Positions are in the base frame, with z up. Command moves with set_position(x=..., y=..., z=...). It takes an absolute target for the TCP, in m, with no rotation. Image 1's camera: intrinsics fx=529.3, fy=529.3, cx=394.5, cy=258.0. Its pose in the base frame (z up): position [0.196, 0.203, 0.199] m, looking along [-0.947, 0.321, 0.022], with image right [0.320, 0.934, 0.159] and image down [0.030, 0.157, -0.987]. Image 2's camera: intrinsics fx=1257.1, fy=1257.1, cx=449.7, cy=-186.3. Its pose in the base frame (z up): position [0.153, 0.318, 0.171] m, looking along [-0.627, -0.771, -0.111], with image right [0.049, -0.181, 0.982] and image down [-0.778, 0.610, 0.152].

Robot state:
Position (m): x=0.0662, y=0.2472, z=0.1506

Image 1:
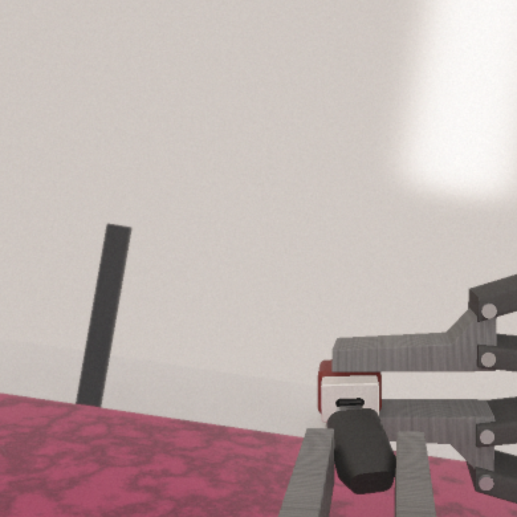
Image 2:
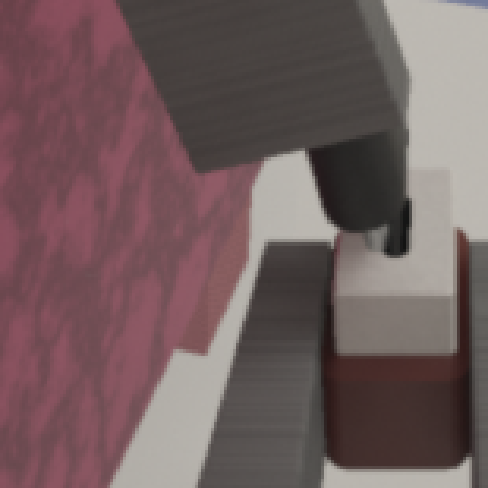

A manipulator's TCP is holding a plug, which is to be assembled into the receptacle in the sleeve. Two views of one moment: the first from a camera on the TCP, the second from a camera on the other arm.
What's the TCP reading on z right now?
0.1506 m
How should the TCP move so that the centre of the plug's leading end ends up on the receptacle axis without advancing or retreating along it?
set_position(x=0.0663, y=0.2471, z=0.1523)
